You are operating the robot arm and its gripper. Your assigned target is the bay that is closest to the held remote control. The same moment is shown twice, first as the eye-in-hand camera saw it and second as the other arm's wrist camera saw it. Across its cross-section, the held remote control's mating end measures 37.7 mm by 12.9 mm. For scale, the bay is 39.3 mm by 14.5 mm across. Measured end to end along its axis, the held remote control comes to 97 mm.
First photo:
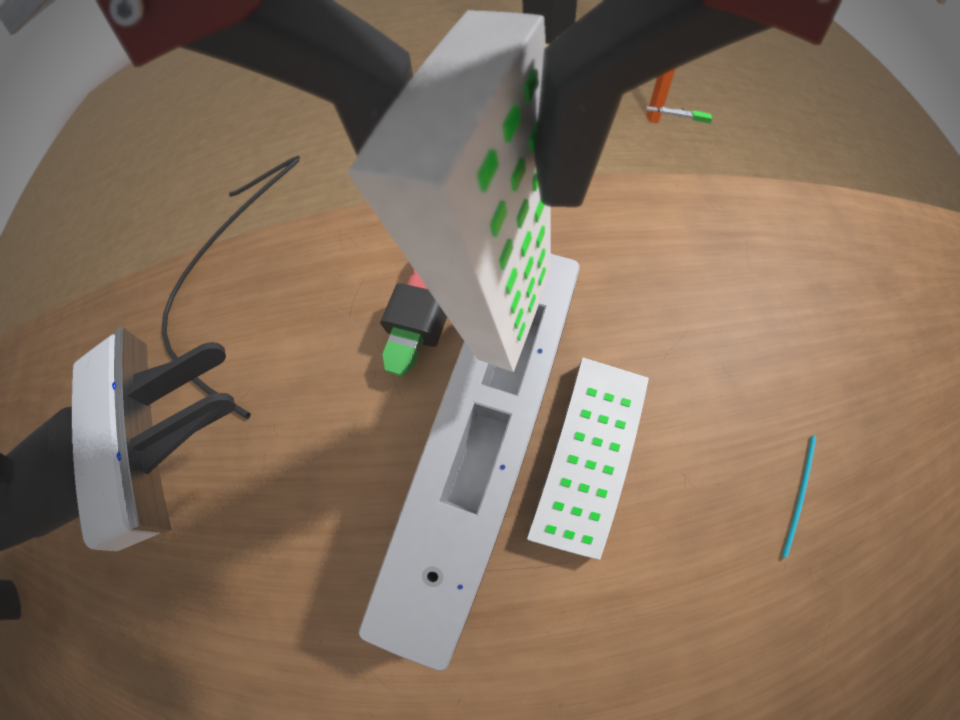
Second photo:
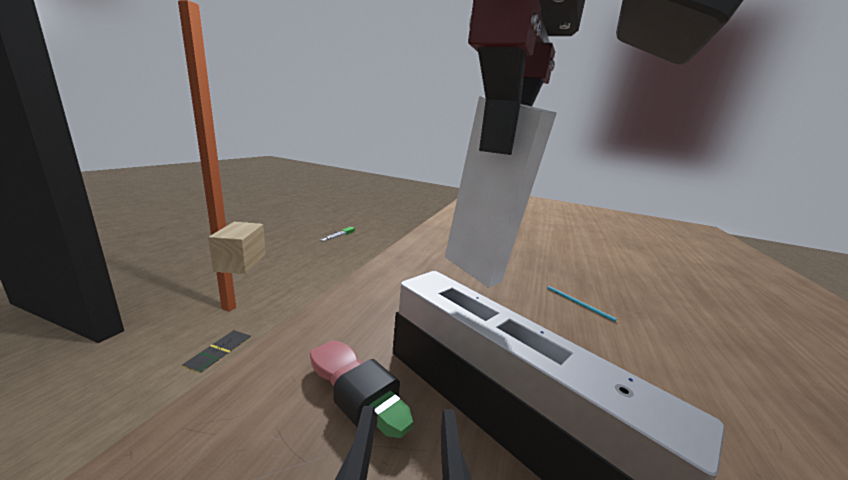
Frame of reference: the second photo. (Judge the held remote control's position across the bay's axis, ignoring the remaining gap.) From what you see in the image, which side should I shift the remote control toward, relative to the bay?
The right
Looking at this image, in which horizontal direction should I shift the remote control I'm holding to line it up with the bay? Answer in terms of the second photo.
To the right.
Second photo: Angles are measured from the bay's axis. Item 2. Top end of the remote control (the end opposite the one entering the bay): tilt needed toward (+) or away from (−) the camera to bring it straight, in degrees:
-7°
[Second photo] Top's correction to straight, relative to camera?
7° away from the camera.
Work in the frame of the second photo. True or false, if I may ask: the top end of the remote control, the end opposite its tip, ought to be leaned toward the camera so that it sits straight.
False
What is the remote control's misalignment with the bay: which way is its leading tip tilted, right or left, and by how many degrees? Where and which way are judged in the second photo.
Left, 5 degrees
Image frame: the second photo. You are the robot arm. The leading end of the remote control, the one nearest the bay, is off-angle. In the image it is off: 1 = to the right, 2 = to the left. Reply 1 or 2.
2
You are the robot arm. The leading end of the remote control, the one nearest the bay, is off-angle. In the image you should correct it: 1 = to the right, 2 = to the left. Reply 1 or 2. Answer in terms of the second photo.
1
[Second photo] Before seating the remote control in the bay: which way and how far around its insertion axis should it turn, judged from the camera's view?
counterclockwise 3°
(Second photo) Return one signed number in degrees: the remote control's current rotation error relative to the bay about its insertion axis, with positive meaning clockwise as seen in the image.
3
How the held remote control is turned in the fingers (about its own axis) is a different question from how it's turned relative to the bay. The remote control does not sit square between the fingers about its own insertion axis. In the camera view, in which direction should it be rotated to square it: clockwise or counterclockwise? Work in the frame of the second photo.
Counterclockwise
